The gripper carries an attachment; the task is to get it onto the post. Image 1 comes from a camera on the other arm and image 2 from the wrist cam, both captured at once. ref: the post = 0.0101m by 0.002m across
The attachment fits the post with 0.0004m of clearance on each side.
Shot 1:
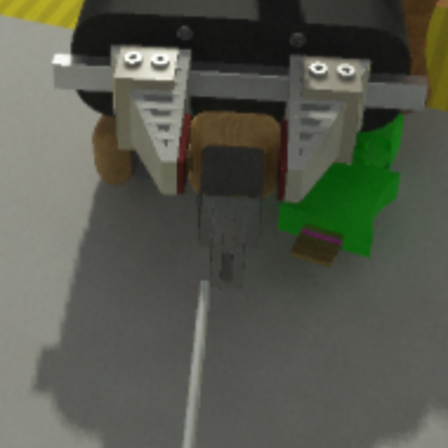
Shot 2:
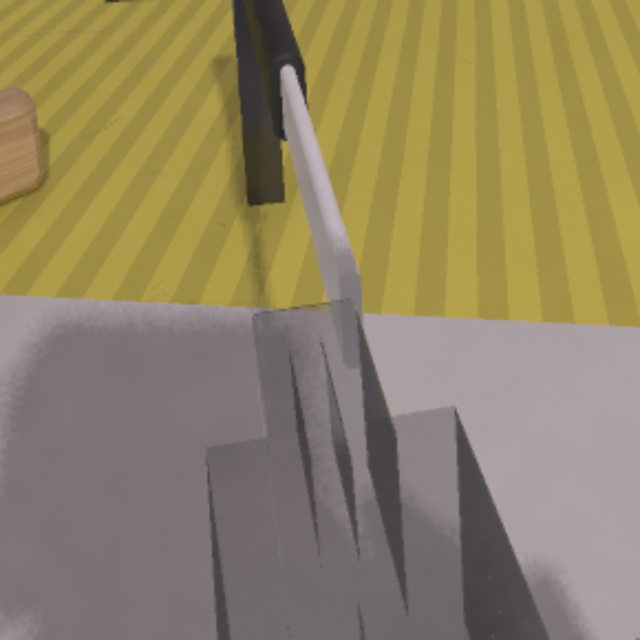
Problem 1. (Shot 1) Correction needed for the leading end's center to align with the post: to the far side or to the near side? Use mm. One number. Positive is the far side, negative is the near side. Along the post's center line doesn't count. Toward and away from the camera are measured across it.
+0.3
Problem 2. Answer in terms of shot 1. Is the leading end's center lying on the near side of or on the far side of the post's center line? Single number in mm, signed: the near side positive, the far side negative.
+0.3
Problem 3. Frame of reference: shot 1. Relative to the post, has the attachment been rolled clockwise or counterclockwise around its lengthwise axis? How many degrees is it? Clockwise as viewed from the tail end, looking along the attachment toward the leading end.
2 deg counterclockwise
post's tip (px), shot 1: [204, 293]
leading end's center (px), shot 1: [226, 267]
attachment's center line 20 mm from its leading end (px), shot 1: [230, 211]
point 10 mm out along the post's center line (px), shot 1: [207, 263]
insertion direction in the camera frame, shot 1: [-0.09, 0.67, -0.74]
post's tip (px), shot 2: [351, 320]
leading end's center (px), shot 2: [310, 391]
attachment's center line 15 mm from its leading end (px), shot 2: [340, 534]
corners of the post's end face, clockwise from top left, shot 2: [338, 273], [360, 271], [364, 366], [343, 369]
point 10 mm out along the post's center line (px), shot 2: [372, 392]
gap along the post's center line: 9.0 mm
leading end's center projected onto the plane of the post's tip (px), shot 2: [298, 327]
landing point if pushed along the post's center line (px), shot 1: [224, 294]
